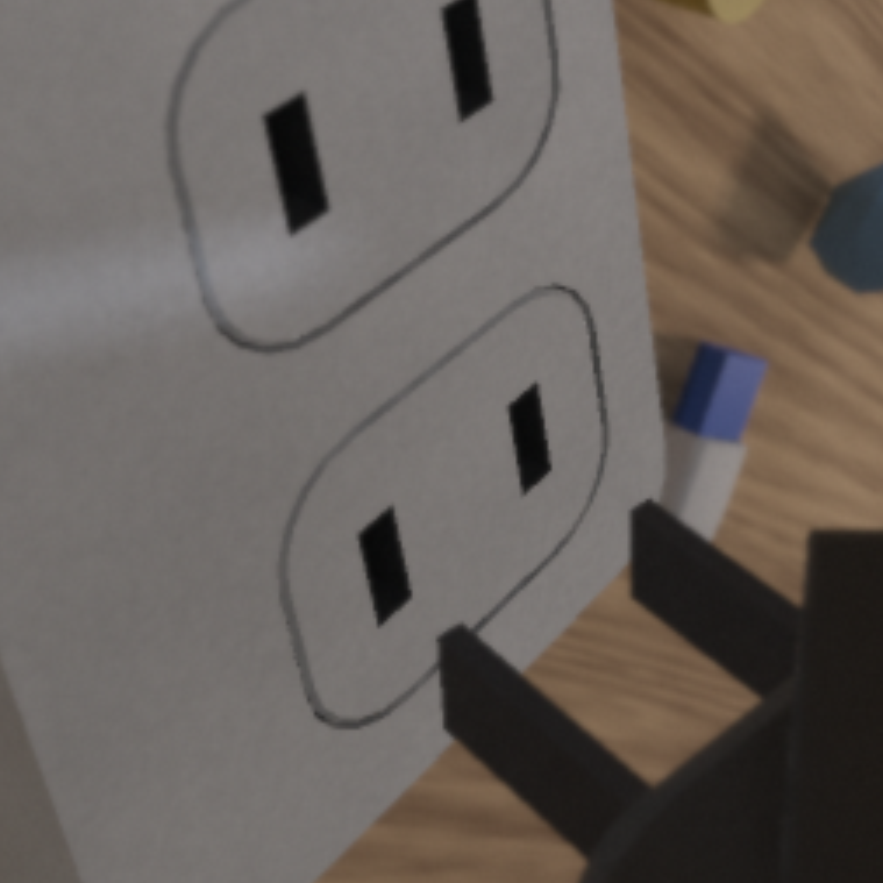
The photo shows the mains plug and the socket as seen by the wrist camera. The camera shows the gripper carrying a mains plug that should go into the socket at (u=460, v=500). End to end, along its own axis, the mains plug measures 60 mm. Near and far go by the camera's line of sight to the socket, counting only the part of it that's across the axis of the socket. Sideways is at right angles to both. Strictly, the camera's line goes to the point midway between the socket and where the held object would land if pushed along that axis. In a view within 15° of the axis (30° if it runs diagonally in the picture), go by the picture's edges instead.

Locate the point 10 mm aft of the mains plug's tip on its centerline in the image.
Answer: [673, 709]

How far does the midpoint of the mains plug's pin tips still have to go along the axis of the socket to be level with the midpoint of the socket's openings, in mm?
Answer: 15.0 mm

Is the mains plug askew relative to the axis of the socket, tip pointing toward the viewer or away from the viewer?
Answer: Away

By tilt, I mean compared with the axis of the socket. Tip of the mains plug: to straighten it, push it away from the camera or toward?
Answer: Toward

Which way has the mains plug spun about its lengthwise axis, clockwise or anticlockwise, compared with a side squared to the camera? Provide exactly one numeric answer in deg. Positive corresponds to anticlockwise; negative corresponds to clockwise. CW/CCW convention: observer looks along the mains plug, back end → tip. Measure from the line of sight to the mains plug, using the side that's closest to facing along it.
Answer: -32

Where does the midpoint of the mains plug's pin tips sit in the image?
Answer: [546, 605]

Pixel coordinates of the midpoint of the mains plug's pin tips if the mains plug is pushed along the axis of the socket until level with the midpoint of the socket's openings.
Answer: [348, 502]

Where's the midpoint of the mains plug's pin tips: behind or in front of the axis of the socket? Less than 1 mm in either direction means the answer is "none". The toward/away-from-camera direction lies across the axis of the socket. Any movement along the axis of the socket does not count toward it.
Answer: In front

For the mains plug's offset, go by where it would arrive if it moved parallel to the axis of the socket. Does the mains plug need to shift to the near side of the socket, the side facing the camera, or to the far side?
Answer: far
